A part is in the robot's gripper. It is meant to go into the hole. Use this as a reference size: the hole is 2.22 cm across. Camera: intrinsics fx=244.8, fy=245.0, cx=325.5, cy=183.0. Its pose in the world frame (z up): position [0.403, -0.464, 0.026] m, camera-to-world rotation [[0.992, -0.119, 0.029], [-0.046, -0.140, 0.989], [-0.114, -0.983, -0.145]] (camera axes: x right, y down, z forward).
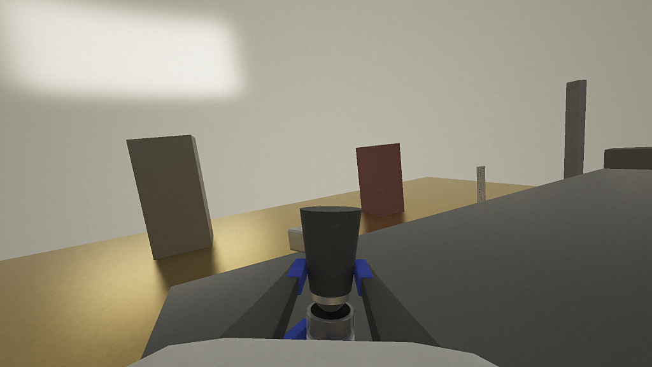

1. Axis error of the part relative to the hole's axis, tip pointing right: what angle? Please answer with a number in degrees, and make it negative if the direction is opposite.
0
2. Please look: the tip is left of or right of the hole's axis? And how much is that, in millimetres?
0.0 mm
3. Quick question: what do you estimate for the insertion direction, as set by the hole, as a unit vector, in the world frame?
[-0.12, -0.15, -0.98]
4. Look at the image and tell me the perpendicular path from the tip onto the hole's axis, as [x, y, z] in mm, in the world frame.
[0.0, 0.0, 0.0]
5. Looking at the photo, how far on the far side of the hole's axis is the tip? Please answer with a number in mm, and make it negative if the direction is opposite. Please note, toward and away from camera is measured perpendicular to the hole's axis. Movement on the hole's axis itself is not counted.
0.0
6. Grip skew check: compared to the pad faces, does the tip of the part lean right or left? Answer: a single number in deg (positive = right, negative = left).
0
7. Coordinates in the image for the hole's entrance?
(330, 308)
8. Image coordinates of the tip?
(330, 307)
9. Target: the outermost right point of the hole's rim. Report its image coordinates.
(350, 309)
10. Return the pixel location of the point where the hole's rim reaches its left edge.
(310, 308)
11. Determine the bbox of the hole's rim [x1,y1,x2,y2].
[310, 299, 350, 319]
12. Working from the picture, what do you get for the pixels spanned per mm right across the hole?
1.8
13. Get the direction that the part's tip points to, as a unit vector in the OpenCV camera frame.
[0.00, 1.00, -0.01]
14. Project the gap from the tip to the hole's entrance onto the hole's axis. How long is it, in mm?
0.8 mm
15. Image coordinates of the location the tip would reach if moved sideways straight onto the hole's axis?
(330, 307)
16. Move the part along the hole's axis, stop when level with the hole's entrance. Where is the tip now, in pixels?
(330, 308)
